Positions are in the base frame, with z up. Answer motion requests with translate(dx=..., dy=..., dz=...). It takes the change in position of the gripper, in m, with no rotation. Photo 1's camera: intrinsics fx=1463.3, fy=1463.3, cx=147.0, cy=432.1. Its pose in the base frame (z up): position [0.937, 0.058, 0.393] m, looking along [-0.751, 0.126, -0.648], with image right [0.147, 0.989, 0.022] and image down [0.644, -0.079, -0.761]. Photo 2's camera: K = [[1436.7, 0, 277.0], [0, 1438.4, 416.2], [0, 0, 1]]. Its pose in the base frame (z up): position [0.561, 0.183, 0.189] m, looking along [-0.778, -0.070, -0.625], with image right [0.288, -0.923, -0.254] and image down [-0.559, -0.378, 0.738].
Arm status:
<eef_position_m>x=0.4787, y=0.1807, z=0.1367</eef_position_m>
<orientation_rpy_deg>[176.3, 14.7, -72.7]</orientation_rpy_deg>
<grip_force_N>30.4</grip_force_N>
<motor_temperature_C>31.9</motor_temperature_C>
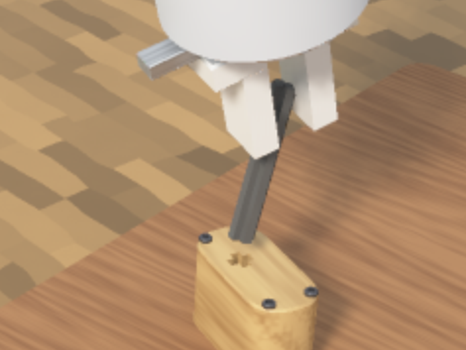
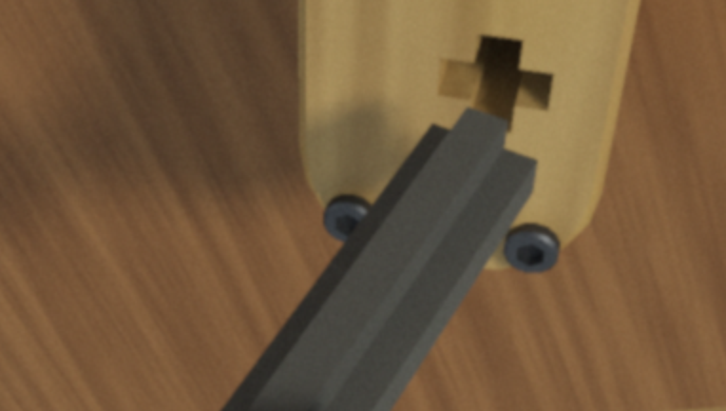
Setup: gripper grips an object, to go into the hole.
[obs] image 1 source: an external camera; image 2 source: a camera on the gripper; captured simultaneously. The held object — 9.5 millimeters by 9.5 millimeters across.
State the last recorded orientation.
[176.3, 14.7, -72.7]
